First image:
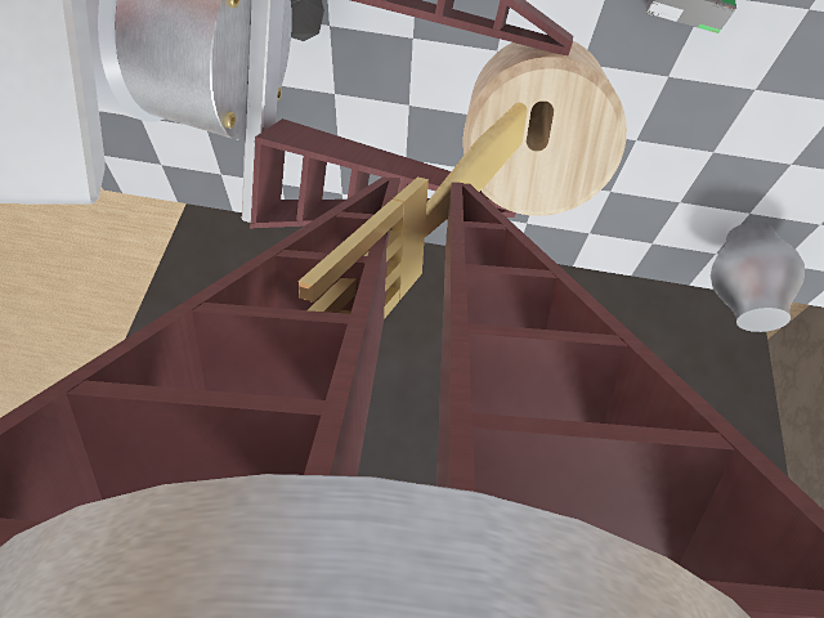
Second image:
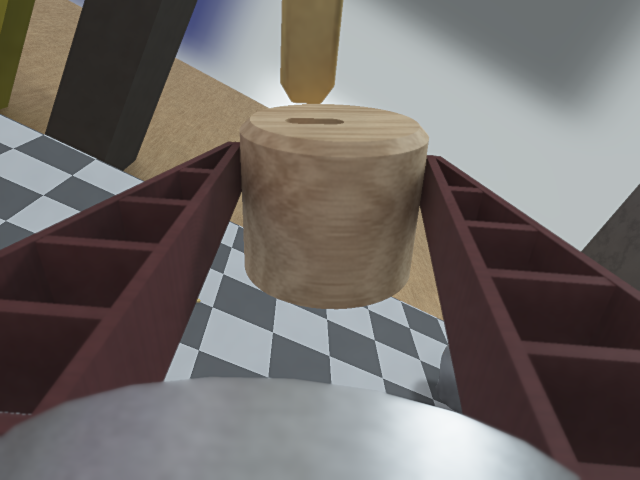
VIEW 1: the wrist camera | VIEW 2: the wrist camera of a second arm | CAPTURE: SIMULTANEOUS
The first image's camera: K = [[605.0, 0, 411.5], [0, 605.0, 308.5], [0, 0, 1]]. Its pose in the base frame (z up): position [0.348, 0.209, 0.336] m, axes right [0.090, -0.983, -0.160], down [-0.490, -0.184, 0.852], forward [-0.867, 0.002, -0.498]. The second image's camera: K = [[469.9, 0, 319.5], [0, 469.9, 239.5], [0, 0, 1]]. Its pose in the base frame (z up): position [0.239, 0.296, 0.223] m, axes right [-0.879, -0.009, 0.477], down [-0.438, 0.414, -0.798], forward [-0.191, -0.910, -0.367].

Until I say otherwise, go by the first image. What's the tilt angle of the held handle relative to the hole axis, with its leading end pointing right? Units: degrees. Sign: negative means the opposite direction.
15
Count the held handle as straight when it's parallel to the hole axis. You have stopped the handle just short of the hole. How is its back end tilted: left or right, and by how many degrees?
Left, 15°
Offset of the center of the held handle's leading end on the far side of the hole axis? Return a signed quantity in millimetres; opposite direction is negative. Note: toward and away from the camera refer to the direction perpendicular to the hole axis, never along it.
-4
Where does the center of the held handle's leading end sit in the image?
(521, 121)
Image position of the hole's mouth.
(539, 126)
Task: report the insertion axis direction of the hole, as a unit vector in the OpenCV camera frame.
[0.14, -0.54, 0.83]
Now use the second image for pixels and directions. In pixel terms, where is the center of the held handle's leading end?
(306, 101)
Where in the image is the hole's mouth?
(314, 121)
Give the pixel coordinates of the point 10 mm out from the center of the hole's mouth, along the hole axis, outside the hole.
(316, 76)
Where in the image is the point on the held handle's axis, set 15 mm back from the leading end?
(310, 30)
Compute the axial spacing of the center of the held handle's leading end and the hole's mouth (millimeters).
6 mm
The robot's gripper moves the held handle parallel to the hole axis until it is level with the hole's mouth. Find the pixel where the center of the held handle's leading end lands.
(305, 126)
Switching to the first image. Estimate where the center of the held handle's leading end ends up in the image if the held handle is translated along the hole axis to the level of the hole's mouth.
(520, 115)
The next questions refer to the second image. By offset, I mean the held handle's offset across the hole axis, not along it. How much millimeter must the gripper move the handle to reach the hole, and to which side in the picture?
2 mm to the right
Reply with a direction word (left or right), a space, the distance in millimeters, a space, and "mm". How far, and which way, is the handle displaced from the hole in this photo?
left 2 mm
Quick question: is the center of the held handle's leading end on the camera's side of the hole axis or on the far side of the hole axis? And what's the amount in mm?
camera's side, 6 mm
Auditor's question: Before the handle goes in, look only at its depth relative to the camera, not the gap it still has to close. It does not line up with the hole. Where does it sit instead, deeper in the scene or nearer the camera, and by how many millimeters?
Nearer the camera, 6 mm
